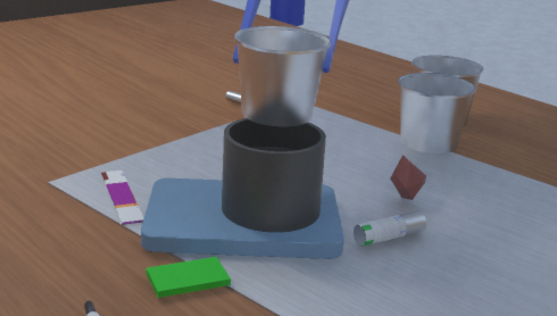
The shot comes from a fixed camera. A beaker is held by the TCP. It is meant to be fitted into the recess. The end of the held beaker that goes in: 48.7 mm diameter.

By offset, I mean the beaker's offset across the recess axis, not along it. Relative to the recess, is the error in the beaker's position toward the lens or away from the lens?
Away from the lens
